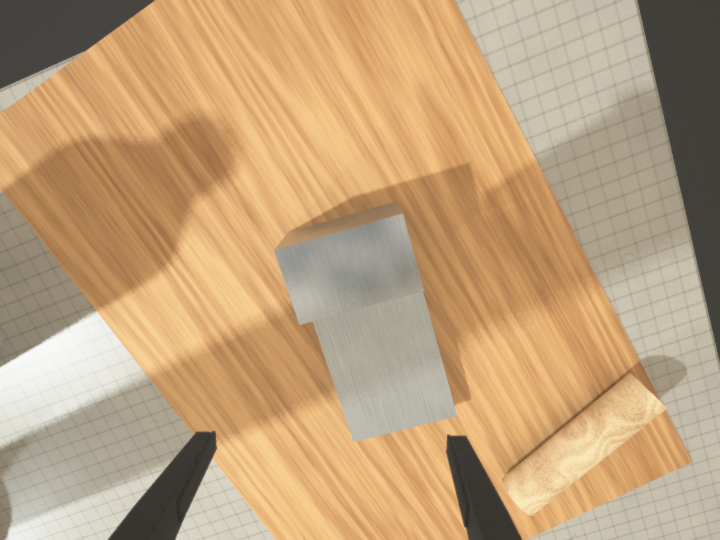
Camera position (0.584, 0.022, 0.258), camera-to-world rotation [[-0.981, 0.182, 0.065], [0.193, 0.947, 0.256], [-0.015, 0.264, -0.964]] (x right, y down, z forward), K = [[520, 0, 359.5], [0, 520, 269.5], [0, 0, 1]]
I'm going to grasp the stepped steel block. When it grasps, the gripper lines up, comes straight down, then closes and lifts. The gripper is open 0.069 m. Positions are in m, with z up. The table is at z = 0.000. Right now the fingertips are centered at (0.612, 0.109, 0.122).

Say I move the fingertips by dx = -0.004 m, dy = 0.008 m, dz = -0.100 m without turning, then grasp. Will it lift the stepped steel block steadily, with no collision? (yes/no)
no
